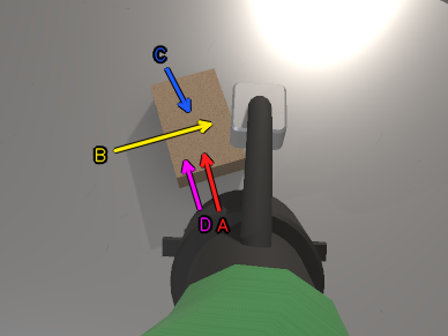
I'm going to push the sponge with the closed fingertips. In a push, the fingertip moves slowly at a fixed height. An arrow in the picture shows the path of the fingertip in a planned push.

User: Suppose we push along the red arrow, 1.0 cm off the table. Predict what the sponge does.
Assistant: It slides along with almost no turn.
